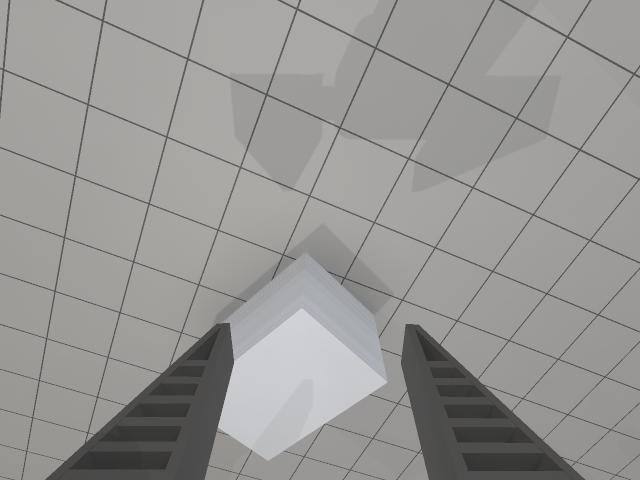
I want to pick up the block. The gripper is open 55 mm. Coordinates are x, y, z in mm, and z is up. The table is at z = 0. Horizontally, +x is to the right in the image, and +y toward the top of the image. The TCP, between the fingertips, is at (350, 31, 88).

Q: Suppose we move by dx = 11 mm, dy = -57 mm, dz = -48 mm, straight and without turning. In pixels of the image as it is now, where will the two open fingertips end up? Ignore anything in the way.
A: (284, 370) and (395, 370)

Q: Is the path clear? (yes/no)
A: no

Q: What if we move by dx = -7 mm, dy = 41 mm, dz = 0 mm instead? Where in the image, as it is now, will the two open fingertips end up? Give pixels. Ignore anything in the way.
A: (193, 225) and (391, 226)

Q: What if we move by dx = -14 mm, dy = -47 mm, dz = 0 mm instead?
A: (206, 443) and (353, 444)

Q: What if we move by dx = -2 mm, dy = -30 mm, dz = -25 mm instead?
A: (245, 360) and (379, 360)

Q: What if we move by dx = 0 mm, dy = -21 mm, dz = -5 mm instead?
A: (240, 381) and (395, 382)

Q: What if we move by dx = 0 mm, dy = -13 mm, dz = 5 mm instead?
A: (231, 385) and (401, 385)

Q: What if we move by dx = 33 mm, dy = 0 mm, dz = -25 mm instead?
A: (331, 299) and (477, 300)

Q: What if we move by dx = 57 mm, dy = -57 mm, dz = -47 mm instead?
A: (378, 371) and (490, 371)

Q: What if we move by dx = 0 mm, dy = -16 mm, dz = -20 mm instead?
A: (246, 341) and (389, 341)
